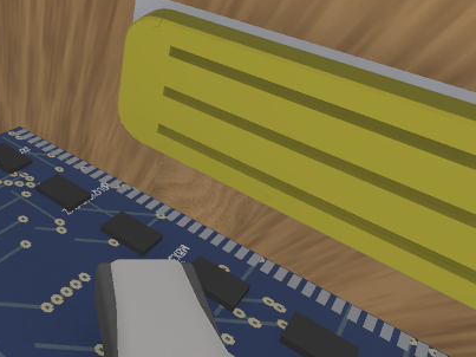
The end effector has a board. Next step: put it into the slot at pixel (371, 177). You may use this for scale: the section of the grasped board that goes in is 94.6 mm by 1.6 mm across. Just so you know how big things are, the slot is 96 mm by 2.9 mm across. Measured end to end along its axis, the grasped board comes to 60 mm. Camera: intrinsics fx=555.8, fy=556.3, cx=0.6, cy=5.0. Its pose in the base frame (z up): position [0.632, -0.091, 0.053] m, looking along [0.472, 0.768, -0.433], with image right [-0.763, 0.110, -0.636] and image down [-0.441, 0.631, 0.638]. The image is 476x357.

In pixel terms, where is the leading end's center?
(229, 242)
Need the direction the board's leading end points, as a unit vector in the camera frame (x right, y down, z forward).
[0.68, -0.11, 0.72]
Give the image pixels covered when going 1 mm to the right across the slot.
5.9
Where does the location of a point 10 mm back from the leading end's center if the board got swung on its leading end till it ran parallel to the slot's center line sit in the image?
(202, 277)
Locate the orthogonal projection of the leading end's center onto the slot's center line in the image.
(301, 308)
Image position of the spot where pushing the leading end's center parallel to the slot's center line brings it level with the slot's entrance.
(313, 133)
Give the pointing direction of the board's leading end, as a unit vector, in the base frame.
[-0.13, 0.56, -0.82]
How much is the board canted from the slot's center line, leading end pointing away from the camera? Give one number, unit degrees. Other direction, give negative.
9
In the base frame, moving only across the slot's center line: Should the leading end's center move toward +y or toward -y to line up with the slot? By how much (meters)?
0.0012 m +y
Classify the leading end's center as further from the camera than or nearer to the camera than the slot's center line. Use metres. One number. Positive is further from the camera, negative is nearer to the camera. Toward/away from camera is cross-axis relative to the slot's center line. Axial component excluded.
-0.0022
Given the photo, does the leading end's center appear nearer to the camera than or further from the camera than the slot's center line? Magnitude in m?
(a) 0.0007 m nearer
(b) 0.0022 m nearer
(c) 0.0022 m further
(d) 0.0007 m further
b
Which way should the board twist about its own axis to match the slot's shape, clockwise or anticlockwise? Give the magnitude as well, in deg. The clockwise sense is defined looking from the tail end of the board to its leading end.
1 degree clockwise
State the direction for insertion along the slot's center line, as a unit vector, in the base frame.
[-0.10, 0.42, -0.90]
